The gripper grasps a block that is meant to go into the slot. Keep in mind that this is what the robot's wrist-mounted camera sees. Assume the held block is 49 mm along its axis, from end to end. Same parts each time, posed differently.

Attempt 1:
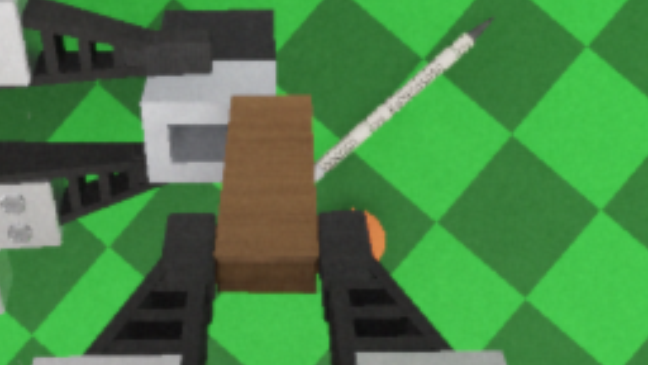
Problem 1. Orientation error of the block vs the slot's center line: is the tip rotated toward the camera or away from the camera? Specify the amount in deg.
Toward, 2.0 degrees

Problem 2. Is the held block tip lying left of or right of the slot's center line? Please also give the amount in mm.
Right, 11.7 mm

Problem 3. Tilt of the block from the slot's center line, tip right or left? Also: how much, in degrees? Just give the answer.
Right, 0.9 degrees

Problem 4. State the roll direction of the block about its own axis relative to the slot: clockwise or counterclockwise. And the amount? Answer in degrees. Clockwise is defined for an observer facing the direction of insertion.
0.0 degrees

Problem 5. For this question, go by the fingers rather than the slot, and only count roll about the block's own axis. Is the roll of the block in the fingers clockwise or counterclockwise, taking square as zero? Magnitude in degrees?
0.0 degrees

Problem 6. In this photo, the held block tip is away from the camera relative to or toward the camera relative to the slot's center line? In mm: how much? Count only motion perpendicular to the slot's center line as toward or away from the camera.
Toward, 10.2 mm

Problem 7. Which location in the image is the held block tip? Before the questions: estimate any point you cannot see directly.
(271, 109)

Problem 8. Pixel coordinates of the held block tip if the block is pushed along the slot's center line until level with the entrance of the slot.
(271, 102)

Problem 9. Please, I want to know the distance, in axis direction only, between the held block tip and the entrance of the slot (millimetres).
2.9 mm

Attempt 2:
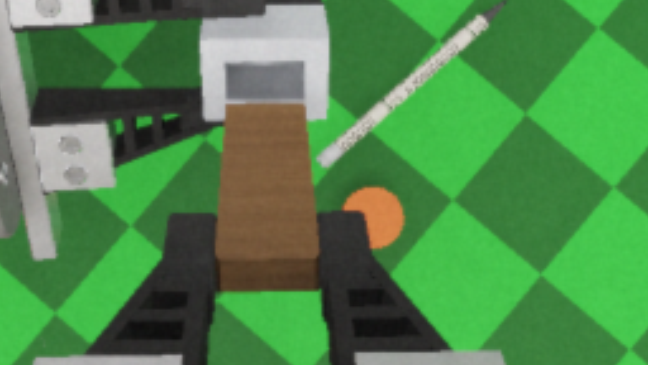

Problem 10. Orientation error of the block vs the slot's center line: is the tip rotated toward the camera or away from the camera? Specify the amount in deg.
0.0 degrees

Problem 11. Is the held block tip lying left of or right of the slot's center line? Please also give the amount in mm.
0.0 mm

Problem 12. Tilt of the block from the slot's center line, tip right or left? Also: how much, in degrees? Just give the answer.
0.0 degrees

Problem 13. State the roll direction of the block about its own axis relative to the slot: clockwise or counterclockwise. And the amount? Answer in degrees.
0.0 degrees

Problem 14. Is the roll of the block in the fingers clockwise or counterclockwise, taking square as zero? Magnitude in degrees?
0.0 degrees

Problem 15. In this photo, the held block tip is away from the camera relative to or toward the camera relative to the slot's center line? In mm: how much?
0.0 mm

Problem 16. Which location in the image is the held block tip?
(265, 118)

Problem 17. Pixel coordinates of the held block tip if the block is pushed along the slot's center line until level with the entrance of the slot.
(265, 81)

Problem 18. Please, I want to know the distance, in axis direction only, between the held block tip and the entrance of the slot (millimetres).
16.9 mm

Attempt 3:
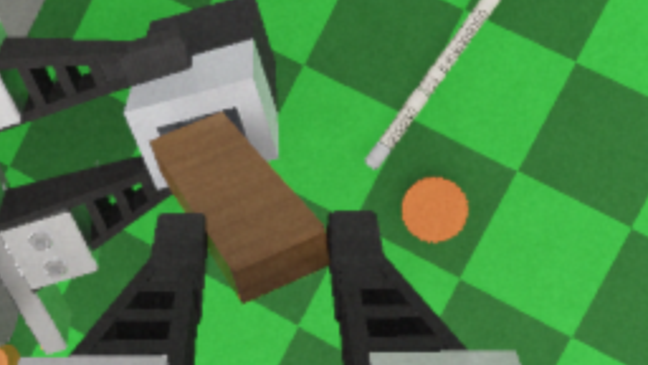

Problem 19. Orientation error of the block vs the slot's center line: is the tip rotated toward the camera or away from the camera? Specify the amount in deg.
Away, 8.8 degrees

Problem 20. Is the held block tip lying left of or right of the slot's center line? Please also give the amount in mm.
Left, 2.5 mm

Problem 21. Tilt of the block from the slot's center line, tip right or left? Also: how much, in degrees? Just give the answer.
Left, 19.6 degrees

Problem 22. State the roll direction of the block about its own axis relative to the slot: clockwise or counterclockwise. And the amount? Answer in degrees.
Clockwise, 2.5 degrees

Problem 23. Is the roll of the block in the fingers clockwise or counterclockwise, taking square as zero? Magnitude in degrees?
Counterclockwise, 14.1 degrees

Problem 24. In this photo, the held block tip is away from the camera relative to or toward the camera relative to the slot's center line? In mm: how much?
Toward, 1.9 mm

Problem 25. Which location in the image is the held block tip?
(190, 141)

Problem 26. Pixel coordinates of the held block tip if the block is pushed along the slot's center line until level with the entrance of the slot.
(192, 126)

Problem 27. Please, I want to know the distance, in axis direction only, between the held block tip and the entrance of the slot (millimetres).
6.2 mm

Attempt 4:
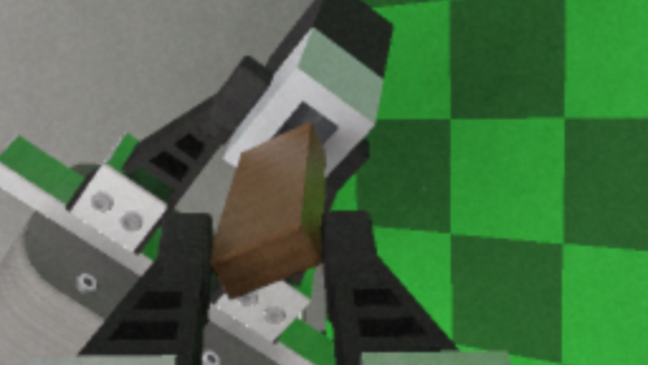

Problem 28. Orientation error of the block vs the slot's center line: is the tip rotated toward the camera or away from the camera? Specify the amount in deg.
Away, 13.6 degrees

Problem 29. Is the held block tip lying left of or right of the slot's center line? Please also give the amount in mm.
Left, 1.8 mm

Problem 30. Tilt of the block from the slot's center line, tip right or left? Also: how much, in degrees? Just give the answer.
Left, 3.3 degrees

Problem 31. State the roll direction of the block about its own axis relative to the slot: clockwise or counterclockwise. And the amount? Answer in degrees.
Clockwise, 27.6 degrees

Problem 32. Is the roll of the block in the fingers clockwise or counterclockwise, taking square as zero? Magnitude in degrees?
Counterclockwise, 25.8 degrees

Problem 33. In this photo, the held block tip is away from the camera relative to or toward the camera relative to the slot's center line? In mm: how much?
Away, 1.9 mm

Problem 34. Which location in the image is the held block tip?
(283, 152)

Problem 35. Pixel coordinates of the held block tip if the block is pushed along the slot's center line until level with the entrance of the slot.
(285, 147)

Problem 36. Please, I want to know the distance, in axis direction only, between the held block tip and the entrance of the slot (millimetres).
2.0 mm

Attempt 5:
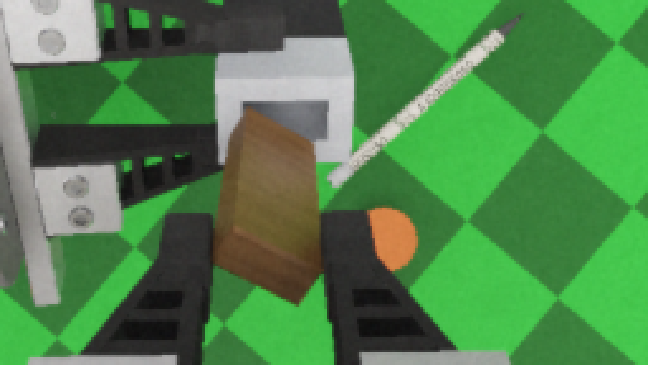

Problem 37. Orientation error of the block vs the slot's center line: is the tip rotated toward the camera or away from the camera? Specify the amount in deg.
Away, 6.6 degrees

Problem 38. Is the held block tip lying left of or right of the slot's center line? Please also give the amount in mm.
Left, 2.7 mm

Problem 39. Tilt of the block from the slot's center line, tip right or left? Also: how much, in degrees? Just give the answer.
Right, 1.4 degrees

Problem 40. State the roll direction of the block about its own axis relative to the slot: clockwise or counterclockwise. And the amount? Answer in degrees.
Clockwise, 30.7 degrees

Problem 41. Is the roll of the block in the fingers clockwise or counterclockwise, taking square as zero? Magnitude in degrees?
Clockwise, 30.8 degrees

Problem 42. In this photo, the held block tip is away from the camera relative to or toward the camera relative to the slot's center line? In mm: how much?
Away, 3.2 mm

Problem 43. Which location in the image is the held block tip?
(272, 138)

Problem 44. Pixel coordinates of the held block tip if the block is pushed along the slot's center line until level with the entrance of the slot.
(272, 136)

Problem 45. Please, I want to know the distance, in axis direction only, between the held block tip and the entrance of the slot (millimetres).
1.0 mm

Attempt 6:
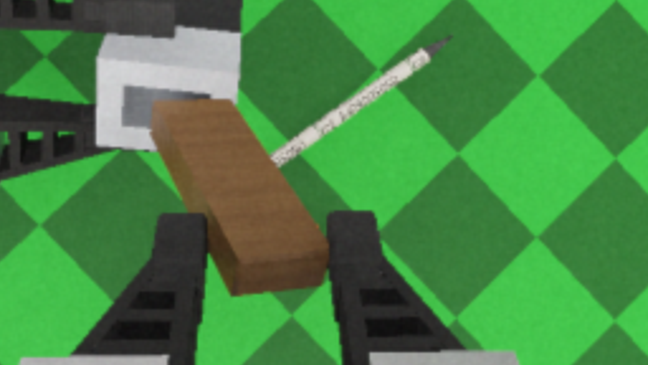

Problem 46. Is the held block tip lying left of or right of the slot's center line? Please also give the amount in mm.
Right, 4.6 mm

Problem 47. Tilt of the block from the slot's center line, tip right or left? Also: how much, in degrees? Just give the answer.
Left, 20.5 degrees

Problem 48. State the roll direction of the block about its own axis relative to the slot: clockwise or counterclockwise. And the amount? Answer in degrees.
Clockwise, 2.8 degrees

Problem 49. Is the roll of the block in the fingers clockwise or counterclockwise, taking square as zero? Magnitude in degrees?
Clockwise, 10.7 degrees

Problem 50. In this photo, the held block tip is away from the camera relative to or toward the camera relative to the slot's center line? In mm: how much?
Toward, 1.3 mm

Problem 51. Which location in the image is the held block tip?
(189, 115)

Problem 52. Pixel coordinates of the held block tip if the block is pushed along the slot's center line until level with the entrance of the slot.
(190, 108)

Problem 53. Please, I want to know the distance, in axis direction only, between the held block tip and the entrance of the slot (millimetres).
2.6 mm

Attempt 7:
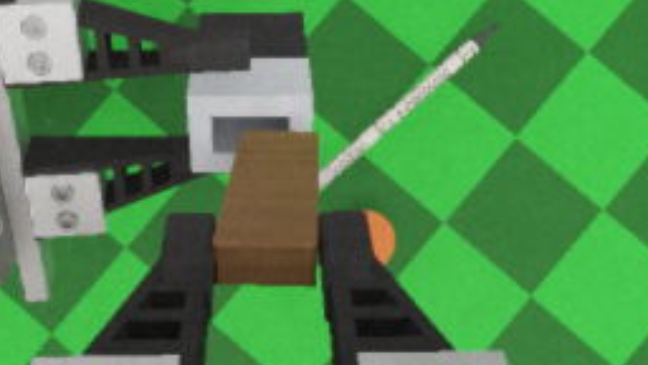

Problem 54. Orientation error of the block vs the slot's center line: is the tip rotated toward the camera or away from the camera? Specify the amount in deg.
Away, 9.2 degrees

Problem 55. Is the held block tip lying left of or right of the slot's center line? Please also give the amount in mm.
Right, 6.2 mm

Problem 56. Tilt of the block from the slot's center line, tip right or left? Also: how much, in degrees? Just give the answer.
Right, 3.9 degrees

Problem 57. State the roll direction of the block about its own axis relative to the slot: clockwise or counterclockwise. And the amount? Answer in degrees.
0.0 degrees

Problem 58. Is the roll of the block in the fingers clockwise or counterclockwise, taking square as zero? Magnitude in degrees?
Clockwise, 0.3 degrees

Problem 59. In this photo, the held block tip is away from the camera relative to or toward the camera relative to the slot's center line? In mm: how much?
Toward, 5.9 mm

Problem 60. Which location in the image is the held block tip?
(280, 147)

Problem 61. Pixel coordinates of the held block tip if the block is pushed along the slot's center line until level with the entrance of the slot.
(279, 110)

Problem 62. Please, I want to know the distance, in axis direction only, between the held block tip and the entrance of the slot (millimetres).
15.8 mm
